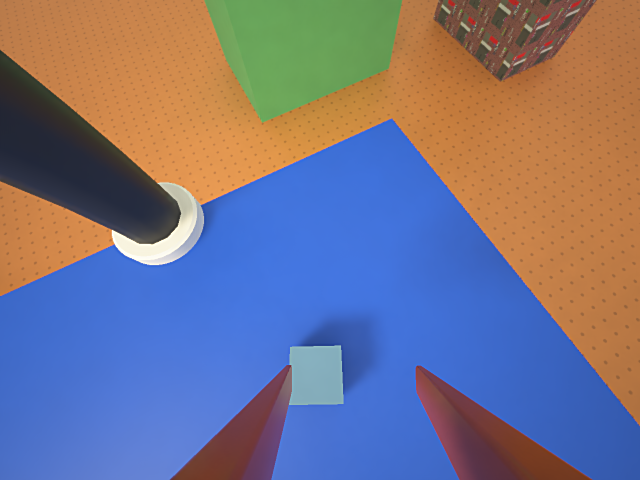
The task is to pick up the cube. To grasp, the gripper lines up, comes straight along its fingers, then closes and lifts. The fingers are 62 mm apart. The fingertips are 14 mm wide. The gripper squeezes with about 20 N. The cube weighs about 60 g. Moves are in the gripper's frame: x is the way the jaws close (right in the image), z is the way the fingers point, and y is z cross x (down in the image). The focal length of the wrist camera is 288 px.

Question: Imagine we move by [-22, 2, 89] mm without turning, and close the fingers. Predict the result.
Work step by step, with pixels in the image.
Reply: Open fingertips: [280, 330] and [356, 330]
Their height above the table: 38 mm
Way in: clear.
Between the pads: nothing. They close 3 mm to the side of it.
Answer: The fingers miss it, and close on air.

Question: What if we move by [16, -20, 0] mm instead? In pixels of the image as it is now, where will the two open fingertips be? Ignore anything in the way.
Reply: [323, 338] and [448, 339]

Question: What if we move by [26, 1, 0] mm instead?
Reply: [342, 379] and [468, 380]

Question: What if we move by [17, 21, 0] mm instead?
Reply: [325, 419] and [450, 421]
